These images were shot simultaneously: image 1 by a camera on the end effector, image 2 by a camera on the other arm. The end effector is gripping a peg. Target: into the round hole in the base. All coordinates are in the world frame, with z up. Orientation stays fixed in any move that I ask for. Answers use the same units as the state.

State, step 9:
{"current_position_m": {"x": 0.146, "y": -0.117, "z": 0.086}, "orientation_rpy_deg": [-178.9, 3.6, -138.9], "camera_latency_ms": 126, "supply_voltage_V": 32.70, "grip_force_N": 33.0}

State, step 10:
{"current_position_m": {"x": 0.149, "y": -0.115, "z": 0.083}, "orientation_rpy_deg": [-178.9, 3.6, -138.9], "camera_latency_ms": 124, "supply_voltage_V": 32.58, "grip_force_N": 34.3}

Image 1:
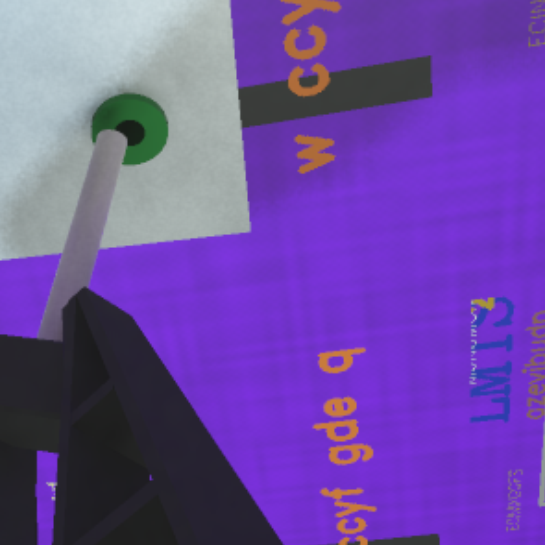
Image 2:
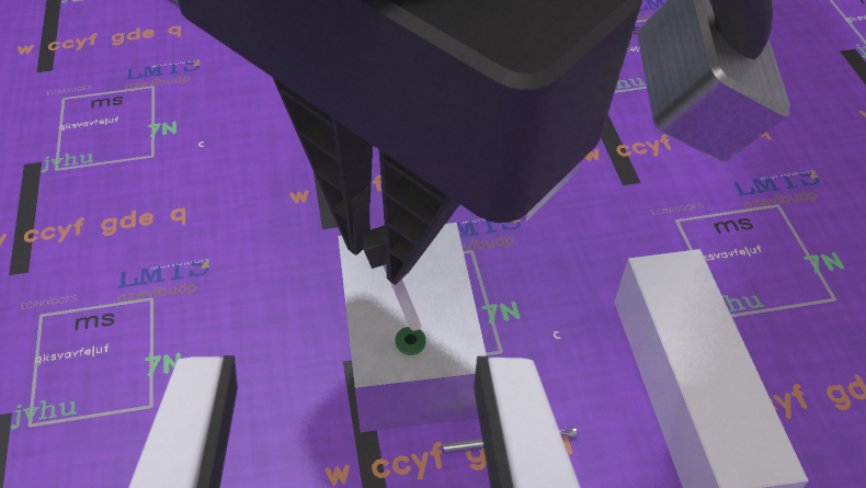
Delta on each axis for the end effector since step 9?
{"x": 0.003, "y": 0.002, "z": -0.003}
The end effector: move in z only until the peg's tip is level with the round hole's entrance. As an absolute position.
{"x": 0.149, "y": -0.115, "z": 0.078}
